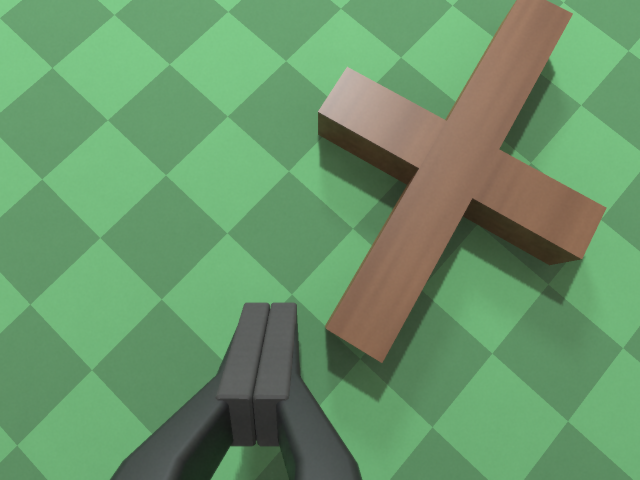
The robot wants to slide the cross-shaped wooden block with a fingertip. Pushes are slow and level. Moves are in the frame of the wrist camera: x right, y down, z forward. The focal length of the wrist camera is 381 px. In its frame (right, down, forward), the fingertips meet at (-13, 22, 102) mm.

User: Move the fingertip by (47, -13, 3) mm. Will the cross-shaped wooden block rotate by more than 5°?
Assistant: Yes.

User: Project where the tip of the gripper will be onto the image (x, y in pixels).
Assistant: (442, 272)

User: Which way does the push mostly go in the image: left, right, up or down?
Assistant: right
